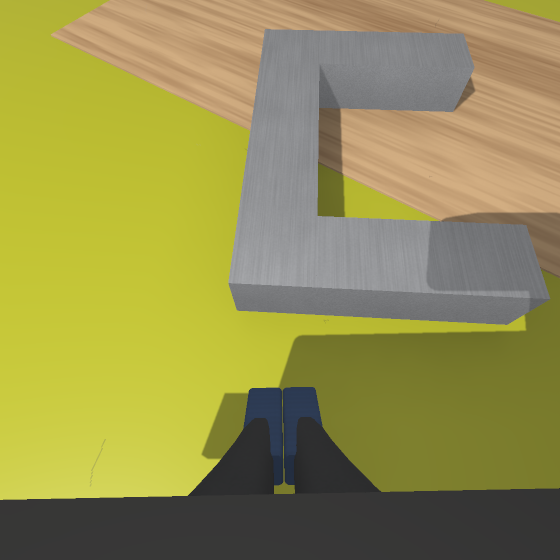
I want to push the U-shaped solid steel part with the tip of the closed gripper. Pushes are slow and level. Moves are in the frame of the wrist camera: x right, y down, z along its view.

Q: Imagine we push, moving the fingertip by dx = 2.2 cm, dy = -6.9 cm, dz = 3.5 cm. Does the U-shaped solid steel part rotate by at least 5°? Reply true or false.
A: false
